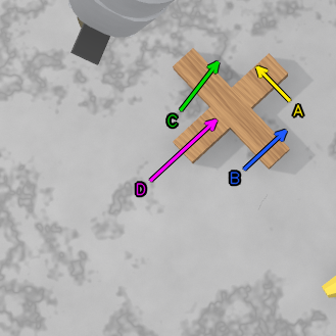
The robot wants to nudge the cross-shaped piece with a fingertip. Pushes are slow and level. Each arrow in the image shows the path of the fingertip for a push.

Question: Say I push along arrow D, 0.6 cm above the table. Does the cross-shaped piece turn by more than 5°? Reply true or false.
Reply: false
